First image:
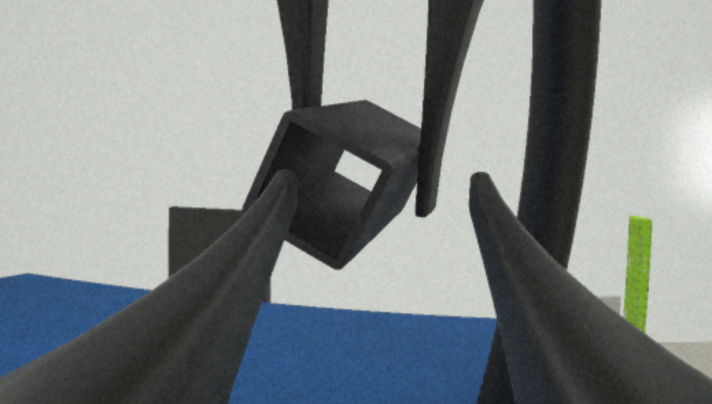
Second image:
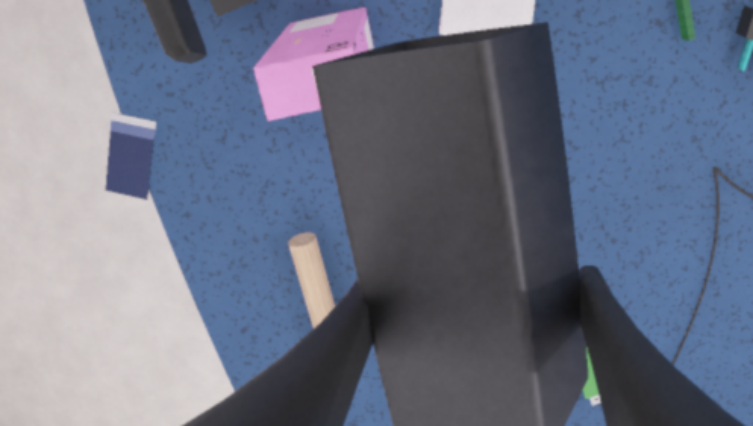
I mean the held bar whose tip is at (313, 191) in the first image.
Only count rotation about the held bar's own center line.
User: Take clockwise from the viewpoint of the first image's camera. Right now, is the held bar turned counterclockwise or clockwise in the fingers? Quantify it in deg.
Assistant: Clockwise, 22°
